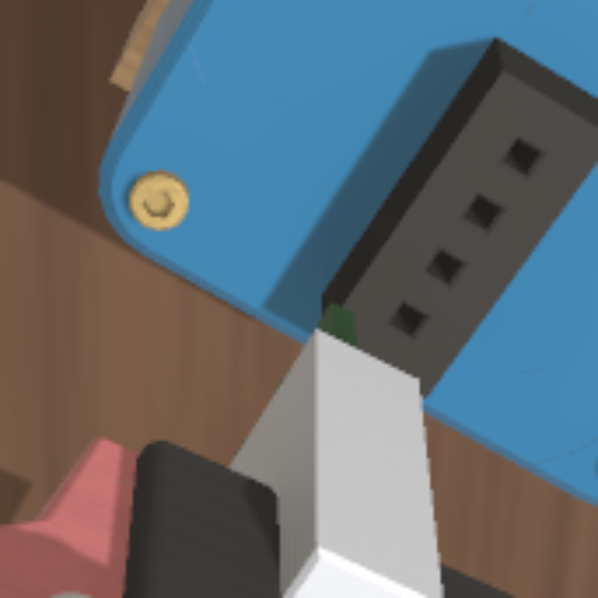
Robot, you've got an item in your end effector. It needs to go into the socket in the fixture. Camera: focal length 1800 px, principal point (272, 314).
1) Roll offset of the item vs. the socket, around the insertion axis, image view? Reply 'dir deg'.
ccw 2

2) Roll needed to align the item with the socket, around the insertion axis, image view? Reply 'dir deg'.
cw 2

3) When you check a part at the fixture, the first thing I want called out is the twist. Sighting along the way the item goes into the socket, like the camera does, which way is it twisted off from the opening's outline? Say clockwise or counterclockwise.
counterclockwise

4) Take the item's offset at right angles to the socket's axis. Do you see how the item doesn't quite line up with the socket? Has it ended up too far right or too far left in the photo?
It's ended up too far left.

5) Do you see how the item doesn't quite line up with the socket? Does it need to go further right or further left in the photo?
It needs to go further right.

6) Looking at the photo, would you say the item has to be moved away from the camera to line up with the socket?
Yes

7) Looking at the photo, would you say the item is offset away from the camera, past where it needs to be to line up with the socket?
No

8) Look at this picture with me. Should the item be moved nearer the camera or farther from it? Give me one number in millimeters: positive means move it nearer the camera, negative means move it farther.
-1.4 mm
